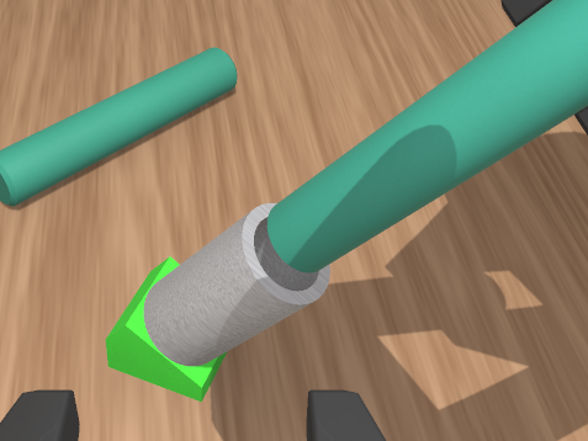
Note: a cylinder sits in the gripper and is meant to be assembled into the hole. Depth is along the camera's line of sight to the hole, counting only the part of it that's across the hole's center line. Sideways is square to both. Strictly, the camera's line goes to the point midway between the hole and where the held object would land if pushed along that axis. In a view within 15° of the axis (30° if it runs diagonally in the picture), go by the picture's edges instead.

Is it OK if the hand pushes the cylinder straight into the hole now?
No. Move the cylinder 0.15 cm toward the bottom of the picture and 0.28 cm toward the viewer. Then guide it straight in.
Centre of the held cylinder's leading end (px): [295, 238]
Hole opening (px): [287, 252]
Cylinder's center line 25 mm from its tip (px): [374, 185]
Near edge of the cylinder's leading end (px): [276, 251]
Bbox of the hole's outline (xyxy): [253, 215, 319, 291]
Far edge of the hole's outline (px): [310, 237]
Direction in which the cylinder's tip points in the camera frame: [-0.57, 0.47, 0.67]
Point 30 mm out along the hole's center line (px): [384, 188]
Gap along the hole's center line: 0.15 cm
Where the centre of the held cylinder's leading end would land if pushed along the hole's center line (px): [291, 241]
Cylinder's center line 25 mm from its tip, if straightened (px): [374, 185]
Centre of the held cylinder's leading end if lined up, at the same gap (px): [291, 249]
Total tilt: 0 deg
